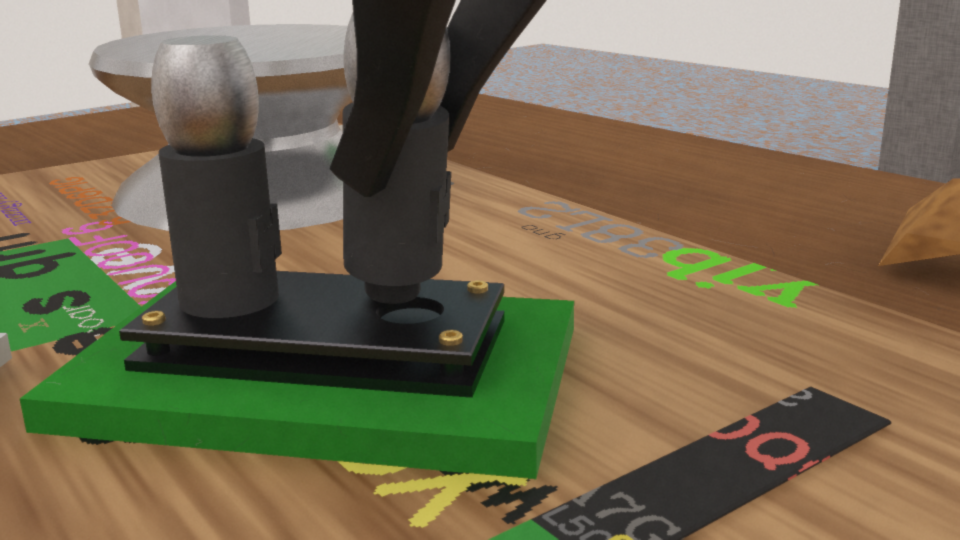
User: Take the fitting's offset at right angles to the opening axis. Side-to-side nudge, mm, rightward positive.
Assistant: 3.9 mm

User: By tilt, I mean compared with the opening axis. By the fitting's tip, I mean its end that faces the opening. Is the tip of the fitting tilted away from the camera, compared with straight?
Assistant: Yes

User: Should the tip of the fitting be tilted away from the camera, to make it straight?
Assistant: No

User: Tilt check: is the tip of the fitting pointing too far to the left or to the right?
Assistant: left

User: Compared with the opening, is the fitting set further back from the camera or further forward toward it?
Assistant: Further back

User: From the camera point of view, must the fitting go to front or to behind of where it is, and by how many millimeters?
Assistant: To front, 9.6 mm

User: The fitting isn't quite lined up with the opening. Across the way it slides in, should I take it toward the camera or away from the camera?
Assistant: toward
